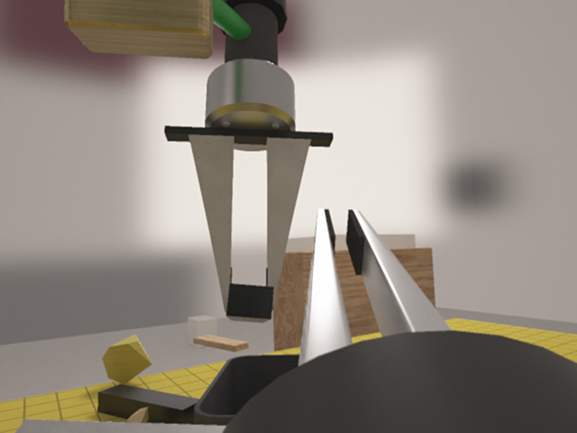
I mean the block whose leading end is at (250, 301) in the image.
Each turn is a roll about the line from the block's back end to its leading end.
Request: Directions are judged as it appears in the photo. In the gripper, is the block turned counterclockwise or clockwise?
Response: clockwise
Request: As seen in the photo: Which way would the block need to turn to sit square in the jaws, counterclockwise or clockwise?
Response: counterclockwise
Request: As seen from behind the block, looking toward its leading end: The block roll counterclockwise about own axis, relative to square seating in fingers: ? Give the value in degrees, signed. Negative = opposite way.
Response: 5
